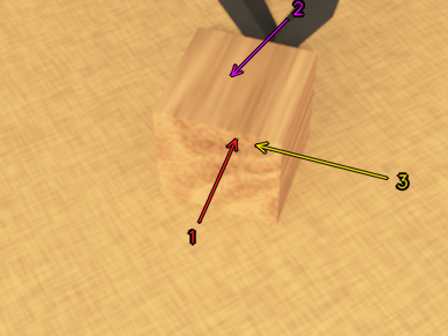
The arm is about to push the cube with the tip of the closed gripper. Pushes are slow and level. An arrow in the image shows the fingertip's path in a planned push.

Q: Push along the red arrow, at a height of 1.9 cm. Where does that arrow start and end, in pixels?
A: From (199, 222) to (235, 140)

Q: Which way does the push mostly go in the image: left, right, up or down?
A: up

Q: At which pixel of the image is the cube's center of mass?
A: (237, 124)

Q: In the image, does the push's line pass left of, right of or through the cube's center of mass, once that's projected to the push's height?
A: Through it

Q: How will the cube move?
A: It slides along with almost no turn.
